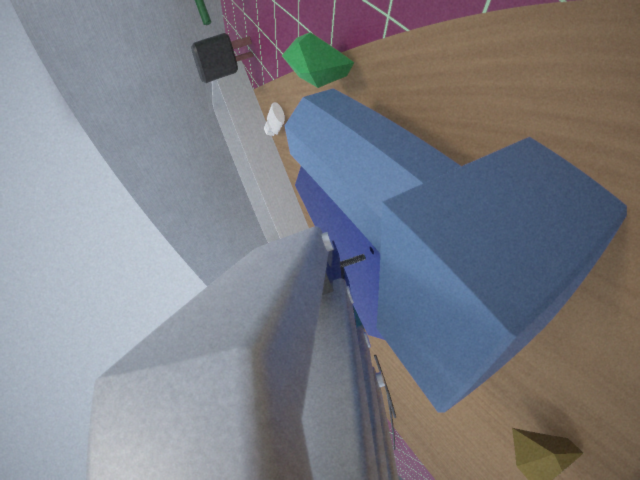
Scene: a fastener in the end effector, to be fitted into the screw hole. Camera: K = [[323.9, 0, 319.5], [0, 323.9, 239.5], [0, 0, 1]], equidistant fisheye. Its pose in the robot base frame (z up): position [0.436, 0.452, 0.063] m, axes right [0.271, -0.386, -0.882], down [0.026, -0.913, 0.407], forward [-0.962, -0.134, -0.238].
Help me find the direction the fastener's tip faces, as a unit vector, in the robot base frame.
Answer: [0.11, -0.11, -0.99]
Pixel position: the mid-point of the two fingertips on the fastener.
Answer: x=324, y=267
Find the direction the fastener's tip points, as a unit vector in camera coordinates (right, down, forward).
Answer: [0.94, -0.30, 0.14]
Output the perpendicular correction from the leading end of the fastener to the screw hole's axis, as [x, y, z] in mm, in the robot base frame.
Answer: [2.9, 1.7, 0.0]
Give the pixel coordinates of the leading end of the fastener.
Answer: x=364, y=256
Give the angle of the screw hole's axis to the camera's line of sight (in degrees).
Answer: 69
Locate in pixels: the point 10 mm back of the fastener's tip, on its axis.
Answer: x=342, y=264
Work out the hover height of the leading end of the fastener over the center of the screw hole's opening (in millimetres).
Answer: 2.7
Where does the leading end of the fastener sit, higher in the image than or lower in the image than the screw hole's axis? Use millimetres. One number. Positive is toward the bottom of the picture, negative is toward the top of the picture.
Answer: 0.9
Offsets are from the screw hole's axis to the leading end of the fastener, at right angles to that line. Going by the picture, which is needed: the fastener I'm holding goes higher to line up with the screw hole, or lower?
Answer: higher
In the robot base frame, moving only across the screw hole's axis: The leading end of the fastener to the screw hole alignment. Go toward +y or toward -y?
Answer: +y
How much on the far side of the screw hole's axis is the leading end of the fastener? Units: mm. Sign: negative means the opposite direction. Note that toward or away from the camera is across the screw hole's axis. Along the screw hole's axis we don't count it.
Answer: 3.2
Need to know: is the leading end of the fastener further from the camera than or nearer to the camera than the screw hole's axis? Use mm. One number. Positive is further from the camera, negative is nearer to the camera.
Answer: 3.2
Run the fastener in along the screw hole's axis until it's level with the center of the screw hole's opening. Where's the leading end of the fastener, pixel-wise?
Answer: x=370, y=253
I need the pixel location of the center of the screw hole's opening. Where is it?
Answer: x=371, y=250
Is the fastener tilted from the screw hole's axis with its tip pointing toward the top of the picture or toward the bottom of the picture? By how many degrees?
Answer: 7° down
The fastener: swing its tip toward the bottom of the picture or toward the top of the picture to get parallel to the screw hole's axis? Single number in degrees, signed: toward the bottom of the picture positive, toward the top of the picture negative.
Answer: -7
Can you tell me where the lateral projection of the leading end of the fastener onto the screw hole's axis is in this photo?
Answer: x=366, y=253
